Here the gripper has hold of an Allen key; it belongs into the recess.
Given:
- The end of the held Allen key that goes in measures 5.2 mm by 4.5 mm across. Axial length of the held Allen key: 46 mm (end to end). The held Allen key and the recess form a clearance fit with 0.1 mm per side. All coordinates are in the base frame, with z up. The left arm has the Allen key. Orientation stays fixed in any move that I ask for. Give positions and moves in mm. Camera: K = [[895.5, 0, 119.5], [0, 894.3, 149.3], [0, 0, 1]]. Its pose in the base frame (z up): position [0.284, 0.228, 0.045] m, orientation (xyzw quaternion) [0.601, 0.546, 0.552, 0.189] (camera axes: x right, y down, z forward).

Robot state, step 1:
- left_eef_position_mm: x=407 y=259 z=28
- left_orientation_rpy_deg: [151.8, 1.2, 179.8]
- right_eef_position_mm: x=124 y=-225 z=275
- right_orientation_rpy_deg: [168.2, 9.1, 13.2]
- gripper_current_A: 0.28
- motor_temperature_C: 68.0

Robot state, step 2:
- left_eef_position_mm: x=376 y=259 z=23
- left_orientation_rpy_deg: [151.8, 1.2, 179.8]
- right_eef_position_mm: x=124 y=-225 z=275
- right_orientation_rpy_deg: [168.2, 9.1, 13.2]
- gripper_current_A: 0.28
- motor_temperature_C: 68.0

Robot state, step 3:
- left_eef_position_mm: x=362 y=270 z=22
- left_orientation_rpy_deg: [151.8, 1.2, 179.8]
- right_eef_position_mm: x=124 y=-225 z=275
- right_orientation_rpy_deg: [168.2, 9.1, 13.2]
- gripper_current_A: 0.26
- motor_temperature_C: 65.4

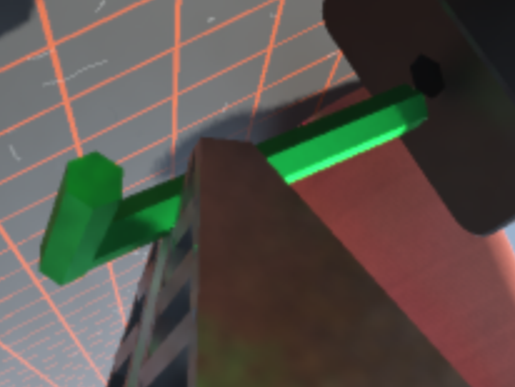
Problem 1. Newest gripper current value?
0.26 A

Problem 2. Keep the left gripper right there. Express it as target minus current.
x=0 y=0 z=0

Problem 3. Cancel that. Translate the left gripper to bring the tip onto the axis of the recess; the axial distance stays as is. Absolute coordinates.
x=361 y=270 z=20
